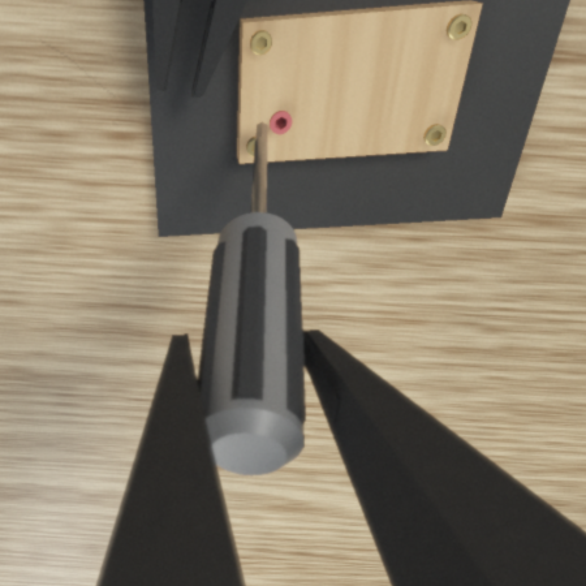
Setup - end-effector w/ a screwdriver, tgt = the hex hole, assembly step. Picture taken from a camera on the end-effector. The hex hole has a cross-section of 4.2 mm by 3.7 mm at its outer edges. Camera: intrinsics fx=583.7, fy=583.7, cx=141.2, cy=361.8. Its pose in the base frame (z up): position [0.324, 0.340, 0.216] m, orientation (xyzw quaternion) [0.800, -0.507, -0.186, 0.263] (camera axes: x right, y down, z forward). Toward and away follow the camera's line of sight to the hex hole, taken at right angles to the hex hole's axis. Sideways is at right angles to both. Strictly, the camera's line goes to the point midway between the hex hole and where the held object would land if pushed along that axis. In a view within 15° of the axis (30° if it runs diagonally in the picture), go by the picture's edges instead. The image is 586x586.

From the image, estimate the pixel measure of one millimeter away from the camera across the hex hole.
3.0
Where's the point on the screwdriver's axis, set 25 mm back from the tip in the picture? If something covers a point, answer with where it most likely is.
[260, 168]
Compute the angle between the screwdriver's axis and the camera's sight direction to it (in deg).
26
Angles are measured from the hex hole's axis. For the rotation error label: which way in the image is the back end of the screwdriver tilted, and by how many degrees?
Left, 12°
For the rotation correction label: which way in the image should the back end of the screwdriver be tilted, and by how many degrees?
Right, 12°
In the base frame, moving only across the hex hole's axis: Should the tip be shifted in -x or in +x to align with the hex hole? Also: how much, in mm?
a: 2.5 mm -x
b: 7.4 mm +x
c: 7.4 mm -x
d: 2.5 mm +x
d
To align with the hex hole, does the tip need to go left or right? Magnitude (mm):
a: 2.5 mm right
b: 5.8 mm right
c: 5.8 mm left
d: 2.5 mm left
b
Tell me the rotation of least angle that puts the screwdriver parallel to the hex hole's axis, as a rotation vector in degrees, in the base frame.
[2, 13, 0]
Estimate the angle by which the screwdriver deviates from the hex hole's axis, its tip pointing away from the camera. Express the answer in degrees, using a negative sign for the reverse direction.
-5
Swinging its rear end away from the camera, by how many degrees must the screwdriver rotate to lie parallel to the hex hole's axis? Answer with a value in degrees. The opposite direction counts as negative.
-5
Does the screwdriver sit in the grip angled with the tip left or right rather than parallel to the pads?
right
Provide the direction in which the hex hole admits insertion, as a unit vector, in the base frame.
[0.00, 0.00, -1.00]
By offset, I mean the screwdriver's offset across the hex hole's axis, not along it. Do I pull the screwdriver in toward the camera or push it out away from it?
Push it out away from the camera, 4.6 mm.
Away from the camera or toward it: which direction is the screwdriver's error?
Toward the camera.
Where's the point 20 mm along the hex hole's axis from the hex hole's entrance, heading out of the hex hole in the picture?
[291, 142]
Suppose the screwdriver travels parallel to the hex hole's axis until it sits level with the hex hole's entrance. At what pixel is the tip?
[258, 121]
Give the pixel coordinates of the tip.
[261, 127]
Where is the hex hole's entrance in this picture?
[281, 123]
